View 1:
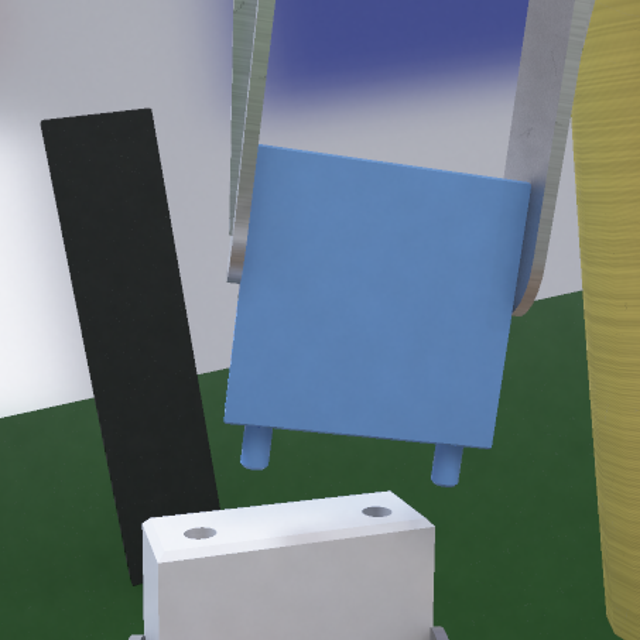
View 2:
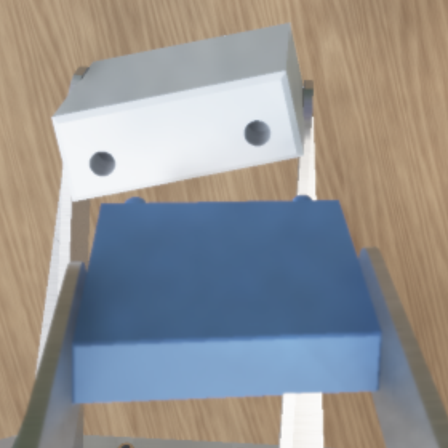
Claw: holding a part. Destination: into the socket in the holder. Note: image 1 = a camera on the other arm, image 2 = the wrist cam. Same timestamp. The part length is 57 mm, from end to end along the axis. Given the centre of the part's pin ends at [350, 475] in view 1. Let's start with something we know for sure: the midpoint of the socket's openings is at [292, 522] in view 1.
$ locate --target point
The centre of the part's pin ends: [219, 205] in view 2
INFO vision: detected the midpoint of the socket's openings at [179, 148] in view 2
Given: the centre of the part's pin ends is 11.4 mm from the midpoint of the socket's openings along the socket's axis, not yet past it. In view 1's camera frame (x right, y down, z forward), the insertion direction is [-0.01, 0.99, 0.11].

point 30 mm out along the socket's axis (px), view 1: [292, 369]
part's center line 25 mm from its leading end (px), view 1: [368, 342]
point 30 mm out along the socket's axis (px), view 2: [159, 207]
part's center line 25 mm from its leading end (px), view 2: [223, 264]
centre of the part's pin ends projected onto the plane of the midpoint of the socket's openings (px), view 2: [224, 182]
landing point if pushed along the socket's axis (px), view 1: [349, 535]
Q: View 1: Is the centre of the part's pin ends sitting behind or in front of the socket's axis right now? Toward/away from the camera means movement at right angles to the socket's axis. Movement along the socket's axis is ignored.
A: in front
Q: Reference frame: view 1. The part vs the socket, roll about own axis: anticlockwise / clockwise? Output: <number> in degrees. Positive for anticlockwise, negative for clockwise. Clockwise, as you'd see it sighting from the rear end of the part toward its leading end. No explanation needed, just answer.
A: -13.9
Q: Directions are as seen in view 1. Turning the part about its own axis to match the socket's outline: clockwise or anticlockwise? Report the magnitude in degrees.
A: anticlockwise, 13.9 deg
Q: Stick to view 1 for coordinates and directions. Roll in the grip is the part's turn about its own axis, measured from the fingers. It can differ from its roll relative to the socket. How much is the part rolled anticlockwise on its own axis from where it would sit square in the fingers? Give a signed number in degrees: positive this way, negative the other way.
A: -1.7
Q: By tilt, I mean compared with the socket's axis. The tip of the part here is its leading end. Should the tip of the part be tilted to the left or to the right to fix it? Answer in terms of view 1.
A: The tip should be tilted to the right.
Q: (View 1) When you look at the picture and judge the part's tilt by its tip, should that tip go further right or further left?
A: The tip should go further right.
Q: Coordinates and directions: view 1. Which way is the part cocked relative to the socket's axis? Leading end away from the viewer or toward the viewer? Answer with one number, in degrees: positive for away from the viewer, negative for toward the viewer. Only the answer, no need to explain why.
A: -0.2
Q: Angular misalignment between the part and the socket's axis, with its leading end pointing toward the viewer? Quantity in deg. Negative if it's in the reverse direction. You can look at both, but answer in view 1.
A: 0.2
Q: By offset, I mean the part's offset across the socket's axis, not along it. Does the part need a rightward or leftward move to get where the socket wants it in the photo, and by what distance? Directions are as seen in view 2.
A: Leftward, 12 mm
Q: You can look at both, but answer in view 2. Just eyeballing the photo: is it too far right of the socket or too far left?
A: It's too far right.
